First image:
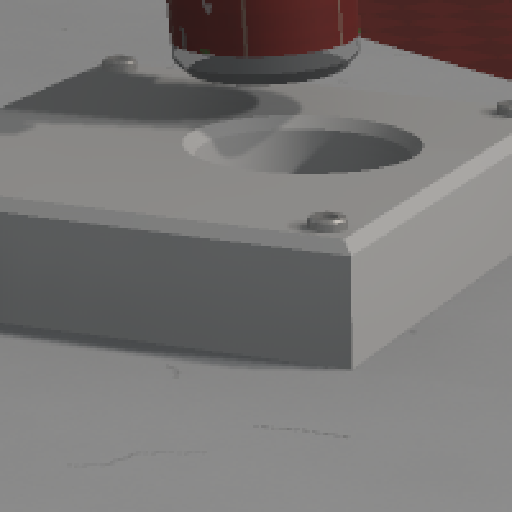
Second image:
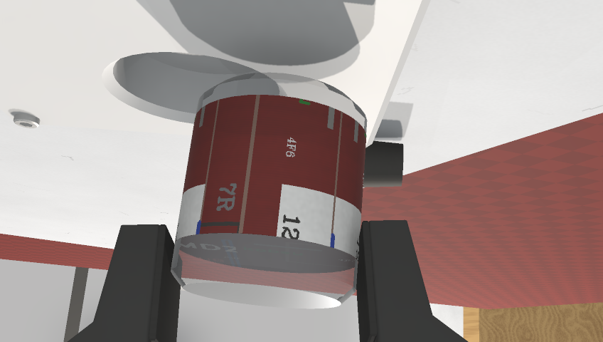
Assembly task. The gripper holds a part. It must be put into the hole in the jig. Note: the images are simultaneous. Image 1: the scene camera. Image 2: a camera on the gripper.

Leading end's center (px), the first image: (267,66)
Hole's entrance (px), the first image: (303,143)
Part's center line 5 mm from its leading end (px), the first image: (265,32)
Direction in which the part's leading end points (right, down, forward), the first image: [0.01, 0.92, 0.38]
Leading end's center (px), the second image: (283,106)
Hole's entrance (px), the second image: (196,93)
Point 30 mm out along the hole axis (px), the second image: (176,259)
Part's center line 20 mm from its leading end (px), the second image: (269,228)
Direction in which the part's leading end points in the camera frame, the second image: [0.09, -0.94, 0.32]
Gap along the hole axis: 6.2 mm
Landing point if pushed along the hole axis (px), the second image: (286,71)
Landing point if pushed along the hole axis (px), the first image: (268,108)
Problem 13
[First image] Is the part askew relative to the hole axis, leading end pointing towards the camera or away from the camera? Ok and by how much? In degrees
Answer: 0.2 degrees away
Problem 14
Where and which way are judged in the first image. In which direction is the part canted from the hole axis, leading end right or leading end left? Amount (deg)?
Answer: 3.2 degrees right
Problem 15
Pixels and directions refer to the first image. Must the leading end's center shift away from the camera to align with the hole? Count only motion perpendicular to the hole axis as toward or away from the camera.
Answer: No
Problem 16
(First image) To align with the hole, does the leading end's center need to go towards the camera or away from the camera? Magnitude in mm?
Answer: 20.0 mm towards
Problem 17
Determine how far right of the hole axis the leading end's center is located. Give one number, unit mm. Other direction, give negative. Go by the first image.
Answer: -4.9
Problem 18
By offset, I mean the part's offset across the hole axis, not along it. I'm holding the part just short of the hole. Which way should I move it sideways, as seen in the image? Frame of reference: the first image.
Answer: Right.
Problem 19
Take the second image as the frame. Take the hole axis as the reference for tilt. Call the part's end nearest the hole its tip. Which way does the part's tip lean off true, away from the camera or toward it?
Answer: Away
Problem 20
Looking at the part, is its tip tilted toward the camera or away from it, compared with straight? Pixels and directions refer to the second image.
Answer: away
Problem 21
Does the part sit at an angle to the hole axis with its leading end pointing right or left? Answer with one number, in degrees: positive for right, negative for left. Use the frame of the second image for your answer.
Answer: 1.8
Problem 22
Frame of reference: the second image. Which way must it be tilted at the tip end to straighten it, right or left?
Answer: left
